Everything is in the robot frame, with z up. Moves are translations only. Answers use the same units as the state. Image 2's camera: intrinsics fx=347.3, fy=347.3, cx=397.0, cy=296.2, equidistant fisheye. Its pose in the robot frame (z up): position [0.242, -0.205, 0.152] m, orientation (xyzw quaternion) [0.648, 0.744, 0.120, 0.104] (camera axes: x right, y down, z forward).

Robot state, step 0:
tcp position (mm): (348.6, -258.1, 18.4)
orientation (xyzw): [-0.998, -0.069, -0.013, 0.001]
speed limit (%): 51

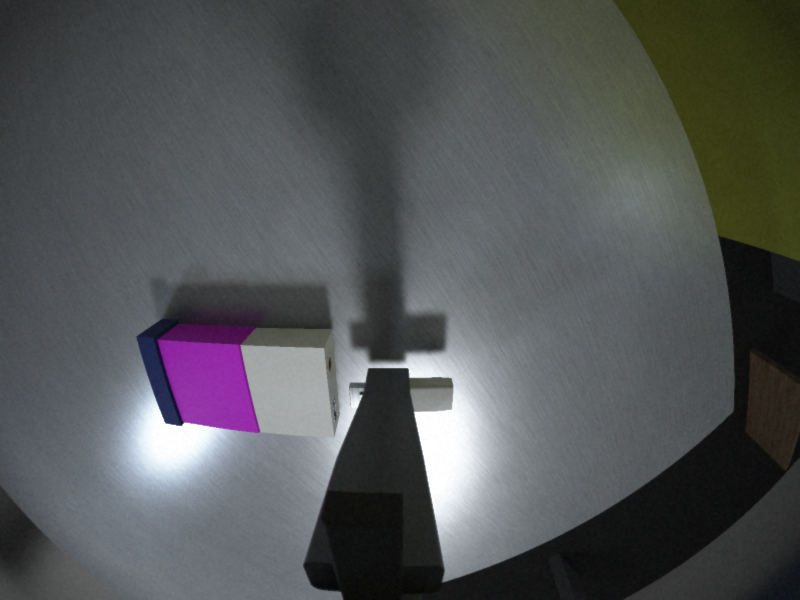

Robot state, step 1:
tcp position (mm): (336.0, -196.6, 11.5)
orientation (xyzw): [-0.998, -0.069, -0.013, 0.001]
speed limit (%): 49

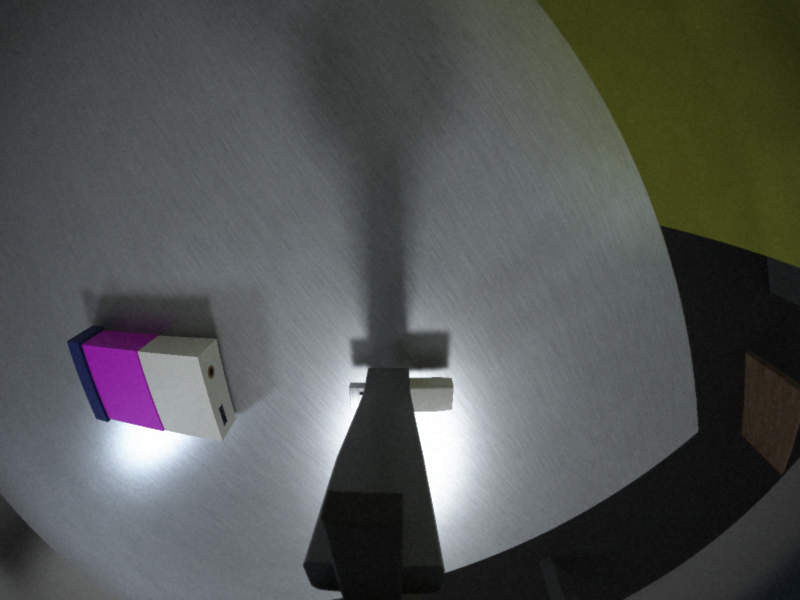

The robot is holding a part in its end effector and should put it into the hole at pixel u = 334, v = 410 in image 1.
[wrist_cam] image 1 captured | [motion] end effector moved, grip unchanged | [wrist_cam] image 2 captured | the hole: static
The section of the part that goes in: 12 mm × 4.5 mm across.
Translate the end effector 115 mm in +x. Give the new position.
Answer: (451.0, -196.6, 11.5)

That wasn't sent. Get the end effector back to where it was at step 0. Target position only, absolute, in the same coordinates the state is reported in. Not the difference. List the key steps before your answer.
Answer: Now at (336.0, -196.6, 11.5)
Move by (12.6, -61.5, 6.9)
x: 336.0 + 12.6 = 348.6
y: -196.6 - 61.5 = -258.1
z: 11.5 + 6.9 = 18.4
Final answer: (348.6, -258.1, 18.4)
